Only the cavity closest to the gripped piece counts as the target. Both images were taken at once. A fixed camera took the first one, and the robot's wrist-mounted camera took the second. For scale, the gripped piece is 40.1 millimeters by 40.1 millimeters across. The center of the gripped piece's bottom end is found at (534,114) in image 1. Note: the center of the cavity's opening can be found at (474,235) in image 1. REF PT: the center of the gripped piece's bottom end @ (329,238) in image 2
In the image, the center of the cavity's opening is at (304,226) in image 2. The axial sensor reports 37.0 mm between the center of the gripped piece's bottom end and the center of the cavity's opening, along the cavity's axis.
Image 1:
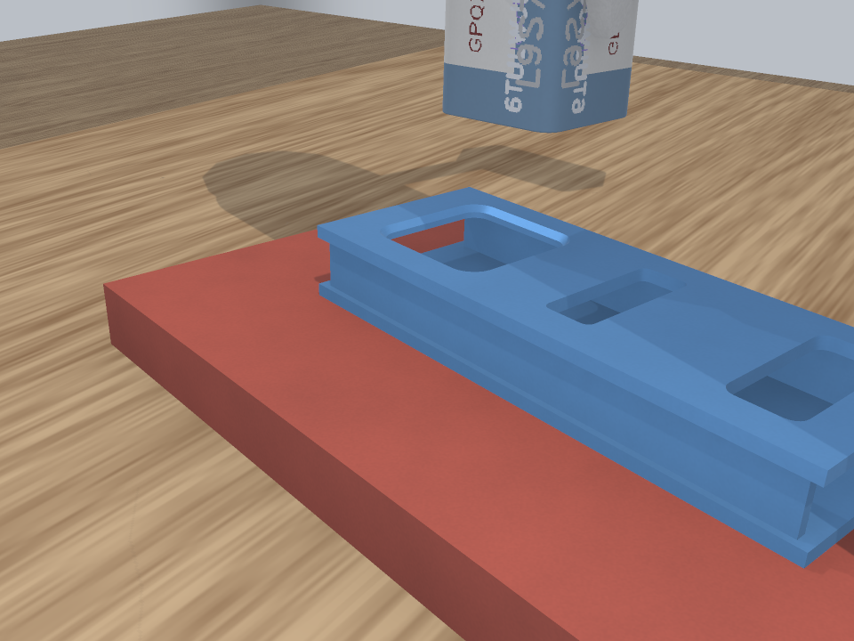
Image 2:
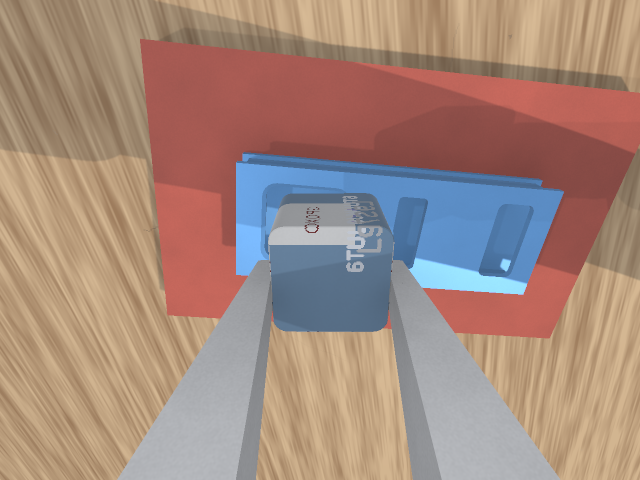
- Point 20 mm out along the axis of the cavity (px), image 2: (303,243)
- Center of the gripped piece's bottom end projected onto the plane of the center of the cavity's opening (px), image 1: (525,236)
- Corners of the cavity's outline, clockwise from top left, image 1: (378,230), (477,204), (571,239), (471,272)
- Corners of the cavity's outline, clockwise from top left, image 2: (266,186), (347,192), (337,263), (263,257)
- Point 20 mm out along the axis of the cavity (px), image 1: (477,170)
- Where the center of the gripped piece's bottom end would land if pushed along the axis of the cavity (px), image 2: (325,207)

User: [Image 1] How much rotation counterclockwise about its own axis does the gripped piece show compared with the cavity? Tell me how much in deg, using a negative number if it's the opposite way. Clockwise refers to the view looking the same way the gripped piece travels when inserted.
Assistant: 6

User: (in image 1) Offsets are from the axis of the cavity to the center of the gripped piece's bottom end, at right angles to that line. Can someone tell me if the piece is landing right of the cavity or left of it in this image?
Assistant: It's landing right of it.

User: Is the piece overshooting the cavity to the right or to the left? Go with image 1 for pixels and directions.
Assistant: right
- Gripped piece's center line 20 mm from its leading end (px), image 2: (329,259)

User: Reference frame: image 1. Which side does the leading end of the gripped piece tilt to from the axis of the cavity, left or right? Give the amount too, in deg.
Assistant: 0°
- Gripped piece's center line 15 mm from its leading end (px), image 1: (538,59)

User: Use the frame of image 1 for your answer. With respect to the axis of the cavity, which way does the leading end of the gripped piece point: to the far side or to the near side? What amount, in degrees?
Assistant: Near side, 3°

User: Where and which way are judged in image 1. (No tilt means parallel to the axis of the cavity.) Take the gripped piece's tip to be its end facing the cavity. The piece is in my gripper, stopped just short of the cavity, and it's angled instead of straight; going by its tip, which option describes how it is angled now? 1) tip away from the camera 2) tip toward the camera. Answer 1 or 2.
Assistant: 2
